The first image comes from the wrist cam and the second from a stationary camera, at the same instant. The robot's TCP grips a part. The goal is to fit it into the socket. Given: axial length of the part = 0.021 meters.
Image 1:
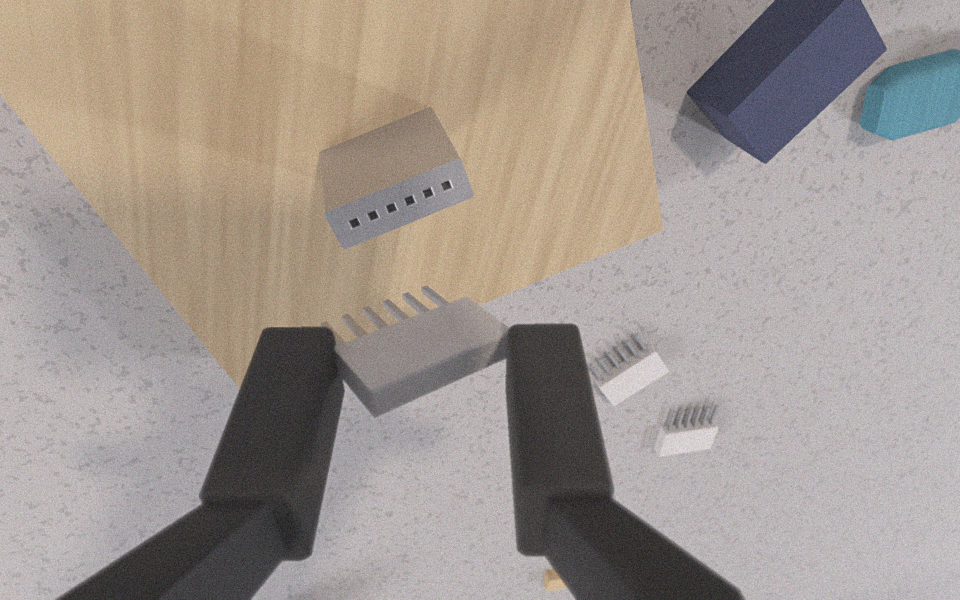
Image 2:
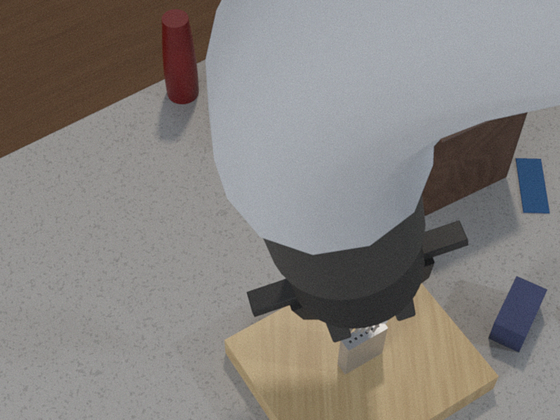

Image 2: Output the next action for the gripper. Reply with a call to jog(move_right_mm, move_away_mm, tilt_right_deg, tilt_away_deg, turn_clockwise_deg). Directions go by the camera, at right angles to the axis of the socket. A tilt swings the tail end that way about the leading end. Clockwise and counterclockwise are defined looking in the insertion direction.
jog(3.1, 10.0, -17, -14, -17)
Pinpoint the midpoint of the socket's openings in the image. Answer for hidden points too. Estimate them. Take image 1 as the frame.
(400, 204)
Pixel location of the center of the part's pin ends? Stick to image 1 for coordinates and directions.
(376, 306)
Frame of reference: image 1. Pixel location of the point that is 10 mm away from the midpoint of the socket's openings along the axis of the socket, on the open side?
(409, 231)
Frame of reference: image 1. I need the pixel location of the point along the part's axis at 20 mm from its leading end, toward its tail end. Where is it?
(442, 367)
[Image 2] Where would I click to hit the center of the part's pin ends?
(358, 332)
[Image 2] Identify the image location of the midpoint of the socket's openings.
(364, 333)
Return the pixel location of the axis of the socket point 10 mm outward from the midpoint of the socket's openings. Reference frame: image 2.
(365, 324)
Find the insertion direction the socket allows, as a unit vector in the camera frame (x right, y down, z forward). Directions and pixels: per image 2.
[-0.01, 0.58, 0.81]
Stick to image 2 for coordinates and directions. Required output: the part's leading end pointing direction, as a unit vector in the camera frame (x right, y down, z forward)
[-0.33, 0.68, 0.66]
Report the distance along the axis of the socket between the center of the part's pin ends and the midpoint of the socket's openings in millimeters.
19 mm
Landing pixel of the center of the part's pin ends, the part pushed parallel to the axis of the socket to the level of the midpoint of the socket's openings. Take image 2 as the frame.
(355, 349)
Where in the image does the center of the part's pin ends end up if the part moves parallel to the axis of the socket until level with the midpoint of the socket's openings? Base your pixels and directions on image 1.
(365, 247)
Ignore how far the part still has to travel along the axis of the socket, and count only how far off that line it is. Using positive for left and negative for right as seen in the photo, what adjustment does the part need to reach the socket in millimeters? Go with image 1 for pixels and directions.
-8 mm
